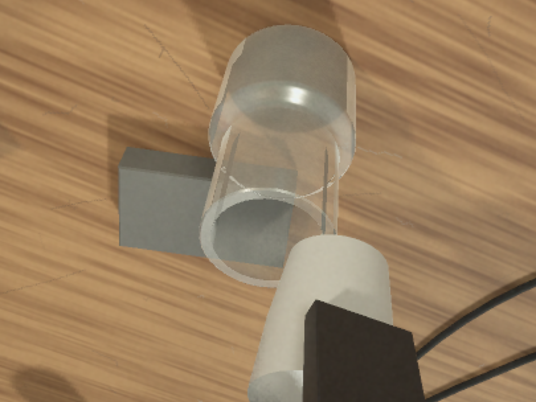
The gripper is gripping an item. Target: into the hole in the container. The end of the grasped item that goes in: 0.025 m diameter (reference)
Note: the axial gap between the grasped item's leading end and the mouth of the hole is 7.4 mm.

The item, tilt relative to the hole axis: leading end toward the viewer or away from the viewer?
Toward

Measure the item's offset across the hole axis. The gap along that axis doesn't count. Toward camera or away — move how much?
2.9 mm away from the camera.

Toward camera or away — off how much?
2.9 mm toward the camera.

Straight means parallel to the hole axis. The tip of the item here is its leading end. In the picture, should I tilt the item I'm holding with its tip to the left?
Yes

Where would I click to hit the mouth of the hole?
(267, 241)

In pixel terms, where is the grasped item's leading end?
(338, 264)

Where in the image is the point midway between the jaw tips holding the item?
(321, 377)

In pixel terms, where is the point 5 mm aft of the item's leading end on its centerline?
(335, 286)

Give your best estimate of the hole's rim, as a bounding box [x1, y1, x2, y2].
[210, 198, 324, 280]

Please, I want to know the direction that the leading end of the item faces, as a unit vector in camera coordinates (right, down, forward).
[0.15, -0.62, 0.77]

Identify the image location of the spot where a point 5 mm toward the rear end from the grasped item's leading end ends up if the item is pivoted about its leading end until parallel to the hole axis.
(337, 284)

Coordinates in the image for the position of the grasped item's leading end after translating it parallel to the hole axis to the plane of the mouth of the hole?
(338, 238)
